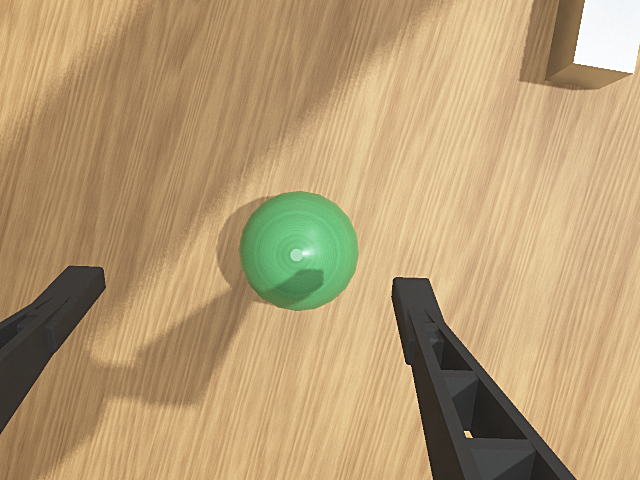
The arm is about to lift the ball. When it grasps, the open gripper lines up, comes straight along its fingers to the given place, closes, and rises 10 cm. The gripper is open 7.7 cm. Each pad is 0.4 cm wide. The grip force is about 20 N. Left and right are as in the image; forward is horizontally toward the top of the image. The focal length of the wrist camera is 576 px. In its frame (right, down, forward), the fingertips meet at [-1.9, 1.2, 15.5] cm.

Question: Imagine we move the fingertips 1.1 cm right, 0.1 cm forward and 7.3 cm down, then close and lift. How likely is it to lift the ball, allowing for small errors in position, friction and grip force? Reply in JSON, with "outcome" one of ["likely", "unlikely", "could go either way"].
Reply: {"outcome": "could go either way"}

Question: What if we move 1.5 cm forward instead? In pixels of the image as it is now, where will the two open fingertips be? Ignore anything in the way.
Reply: [104, 223] and [392, 233]

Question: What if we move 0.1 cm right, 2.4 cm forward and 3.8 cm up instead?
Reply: [37, 178] and [420, 192]

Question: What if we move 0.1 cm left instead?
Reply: [101, 277] and [387, 287]

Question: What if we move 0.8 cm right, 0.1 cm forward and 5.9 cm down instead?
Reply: [186, 258] and [394, 265]

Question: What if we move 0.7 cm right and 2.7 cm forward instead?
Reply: [130, 176] and [418, 186]

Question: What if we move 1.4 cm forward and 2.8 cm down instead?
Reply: [137, 223] and [381, 232]
